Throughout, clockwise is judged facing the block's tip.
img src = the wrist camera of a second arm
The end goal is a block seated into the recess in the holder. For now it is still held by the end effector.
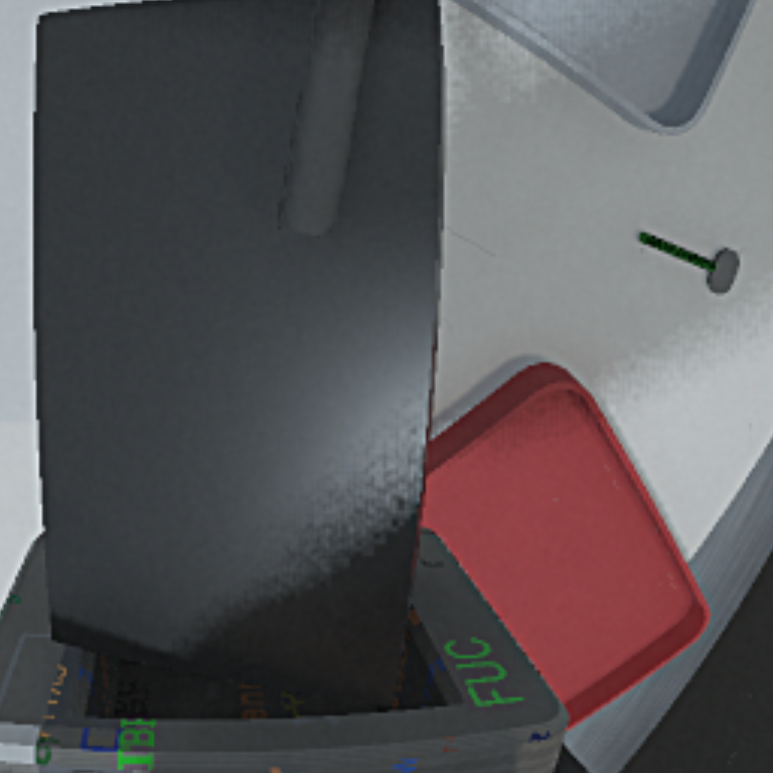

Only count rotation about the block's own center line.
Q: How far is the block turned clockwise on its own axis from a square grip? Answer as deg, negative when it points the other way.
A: -20
